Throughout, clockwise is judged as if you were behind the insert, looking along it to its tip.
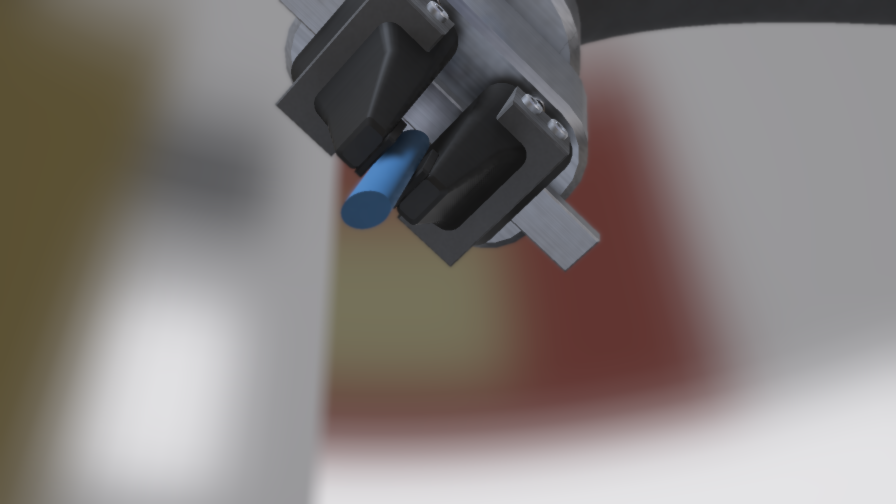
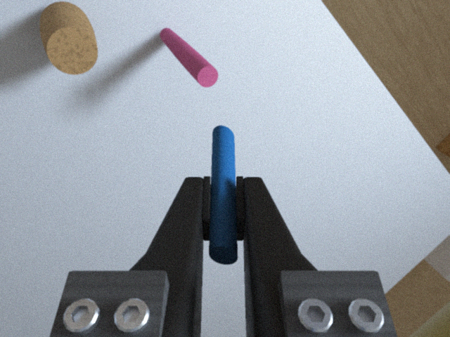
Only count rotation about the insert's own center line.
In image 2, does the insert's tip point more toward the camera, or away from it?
Away
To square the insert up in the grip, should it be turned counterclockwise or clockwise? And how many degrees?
Clockwise, 24°
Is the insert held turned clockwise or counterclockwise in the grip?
Counterclockwise
